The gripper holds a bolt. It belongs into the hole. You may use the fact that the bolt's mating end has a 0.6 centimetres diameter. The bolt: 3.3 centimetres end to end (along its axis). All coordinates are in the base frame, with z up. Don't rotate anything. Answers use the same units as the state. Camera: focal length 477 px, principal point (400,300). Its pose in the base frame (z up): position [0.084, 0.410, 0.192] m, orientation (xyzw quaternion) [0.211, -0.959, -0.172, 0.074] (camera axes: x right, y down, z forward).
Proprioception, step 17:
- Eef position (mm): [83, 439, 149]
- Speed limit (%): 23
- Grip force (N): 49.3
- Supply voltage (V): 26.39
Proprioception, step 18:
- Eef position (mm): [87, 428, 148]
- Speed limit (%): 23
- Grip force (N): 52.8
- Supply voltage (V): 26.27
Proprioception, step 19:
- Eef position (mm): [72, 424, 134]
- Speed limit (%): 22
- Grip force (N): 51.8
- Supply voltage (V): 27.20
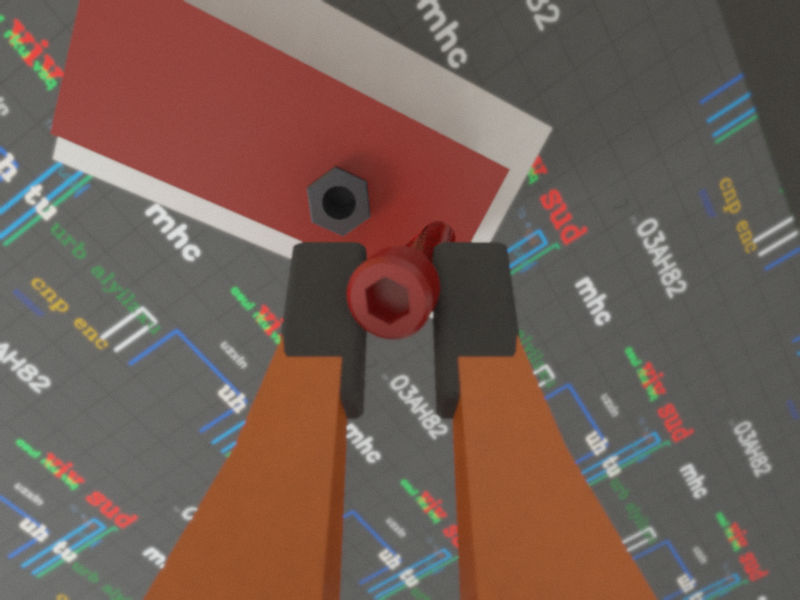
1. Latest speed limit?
22%

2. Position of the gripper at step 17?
[83, 439, 149]

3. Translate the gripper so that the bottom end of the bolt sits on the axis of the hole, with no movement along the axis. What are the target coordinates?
[89, 431, 134]

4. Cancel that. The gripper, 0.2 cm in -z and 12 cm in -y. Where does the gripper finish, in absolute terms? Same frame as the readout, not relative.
[72, 304, 132]
